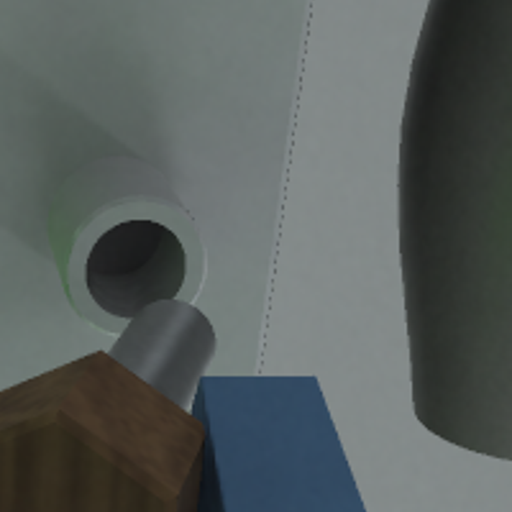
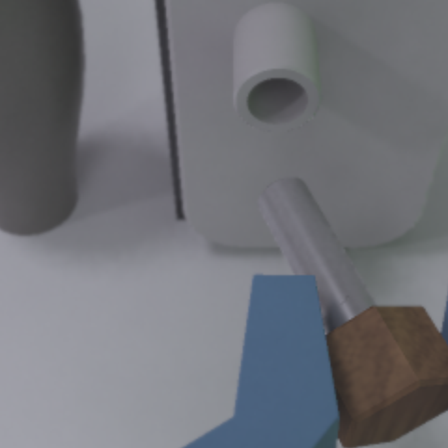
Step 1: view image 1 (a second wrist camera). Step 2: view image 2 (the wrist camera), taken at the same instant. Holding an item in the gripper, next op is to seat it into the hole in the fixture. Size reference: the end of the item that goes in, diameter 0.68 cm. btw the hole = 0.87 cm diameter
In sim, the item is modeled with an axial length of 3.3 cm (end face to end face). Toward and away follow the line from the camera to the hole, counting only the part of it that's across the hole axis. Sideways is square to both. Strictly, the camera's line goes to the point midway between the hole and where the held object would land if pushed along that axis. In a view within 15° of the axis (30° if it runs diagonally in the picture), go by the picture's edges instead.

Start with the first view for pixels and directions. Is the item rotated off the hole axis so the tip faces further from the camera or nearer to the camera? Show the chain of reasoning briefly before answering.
Tip at (171, 341)
20 mm back along its center line: (106, 447)
If it were straight, that would be at (229, 458)
The difference has a component of 53.7 px nearer to the camera
At about 14.31 px/mm, that's 53.7 / 14.31 = 3.8 mm
Its rear end leans asin(3.8 / 20) = 11° that way, so its tip points further from the camera
Answer: Further
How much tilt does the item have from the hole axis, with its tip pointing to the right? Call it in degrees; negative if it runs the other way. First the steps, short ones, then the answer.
Tip at (171, 341)
20 mm back along its center line: (106, 447)
If it were straight, that would be at (229, 458)
The difference has a component of 104.9 px to the left
At about 16.46 px/mm, that's 104.9 / 16.46 = 6.4 mm
Its rear end leans asin(6.4 / 20) = 19° that way, so its tip points to the right
Answer: 19
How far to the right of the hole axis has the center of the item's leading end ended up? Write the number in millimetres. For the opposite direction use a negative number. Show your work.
Tip at (171, 341), hole at (135, 270)
Gap along the axis ≈ 17.2 mm
Pushed straight in, it lands at (136, 269)
Its miss has a component of 0.8 px to the right
Scale that way ≈ 11.95 px/mm
Offset = 0.8 / 11.95 = 0.1 mm
Answer: 0.1
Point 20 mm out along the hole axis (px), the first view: (177, 356)
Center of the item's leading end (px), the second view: (280, 193)
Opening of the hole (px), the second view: (277, 101)
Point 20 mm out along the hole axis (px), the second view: (281, 209)
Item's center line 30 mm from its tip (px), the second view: (392, 392)
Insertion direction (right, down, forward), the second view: [0.00, -0.82, 0.57]
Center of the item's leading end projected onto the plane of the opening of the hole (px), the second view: (277, 102)
